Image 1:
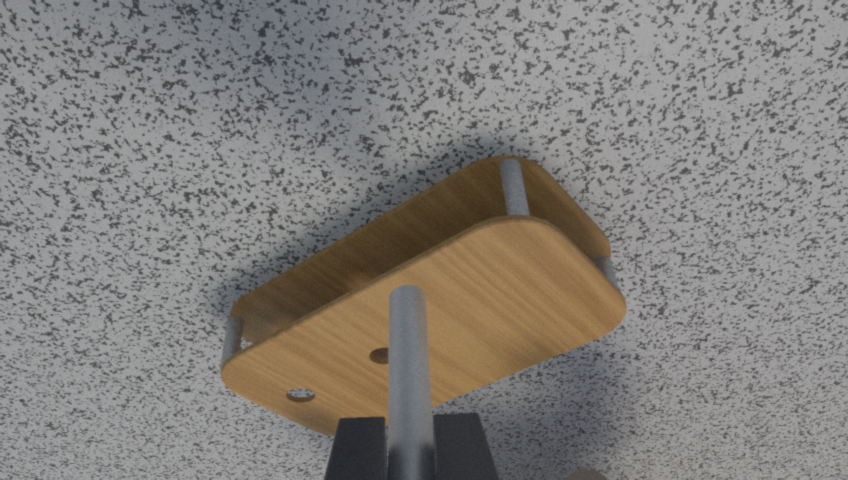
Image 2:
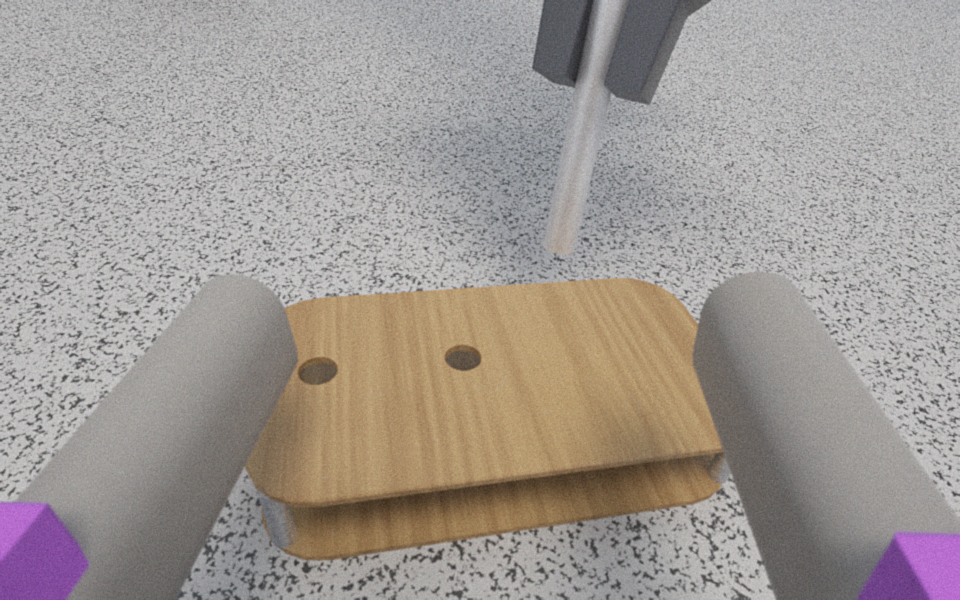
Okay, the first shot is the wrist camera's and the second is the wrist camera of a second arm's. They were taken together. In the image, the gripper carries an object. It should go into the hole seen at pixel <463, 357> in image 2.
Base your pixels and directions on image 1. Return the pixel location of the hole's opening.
(384, 356)

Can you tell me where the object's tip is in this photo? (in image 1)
(407, 298)

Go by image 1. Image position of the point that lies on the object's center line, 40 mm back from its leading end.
(410, 447)

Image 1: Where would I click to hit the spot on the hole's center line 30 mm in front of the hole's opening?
(385, 457)

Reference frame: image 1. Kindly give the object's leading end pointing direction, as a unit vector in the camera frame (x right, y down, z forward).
[-0.03, -0.63, 0.77]

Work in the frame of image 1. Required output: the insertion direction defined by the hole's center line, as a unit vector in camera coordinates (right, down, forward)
[-0.04, -0.75, 0.66]

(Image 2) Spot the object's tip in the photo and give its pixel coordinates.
(558, 247)

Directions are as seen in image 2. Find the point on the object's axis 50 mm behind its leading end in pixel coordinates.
(602, 47)

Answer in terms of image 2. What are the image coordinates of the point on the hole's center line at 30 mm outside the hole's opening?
(470, 250)

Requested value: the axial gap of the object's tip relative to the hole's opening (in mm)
10.4 mm

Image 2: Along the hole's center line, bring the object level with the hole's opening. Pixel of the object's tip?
(552, 278)

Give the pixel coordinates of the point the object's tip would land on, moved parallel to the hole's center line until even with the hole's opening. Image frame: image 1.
(406, 263)

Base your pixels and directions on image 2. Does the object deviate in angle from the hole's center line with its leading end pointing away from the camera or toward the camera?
toward

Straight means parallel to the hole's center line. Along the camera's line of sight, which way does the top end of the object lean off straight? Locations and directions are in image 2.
Away from the camera

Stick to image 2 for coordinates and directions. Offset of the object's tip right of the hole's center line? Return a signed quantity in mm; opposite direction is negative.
19.8

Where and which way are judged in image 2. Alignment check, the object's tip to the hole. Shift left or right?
left

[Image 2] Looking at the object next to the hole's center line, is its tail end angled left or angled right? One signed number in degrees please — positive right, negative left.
3

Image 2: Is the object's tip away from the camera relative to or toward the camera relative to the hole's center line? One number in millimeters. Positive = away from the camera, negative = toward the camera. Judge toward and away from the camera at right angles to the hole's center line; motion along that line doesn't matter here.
36.3

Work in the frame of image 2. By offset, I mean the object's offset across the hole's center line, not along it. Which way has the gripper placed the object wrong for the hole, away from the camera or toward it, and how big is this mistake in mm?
Away from the camera, 36.3 mm.
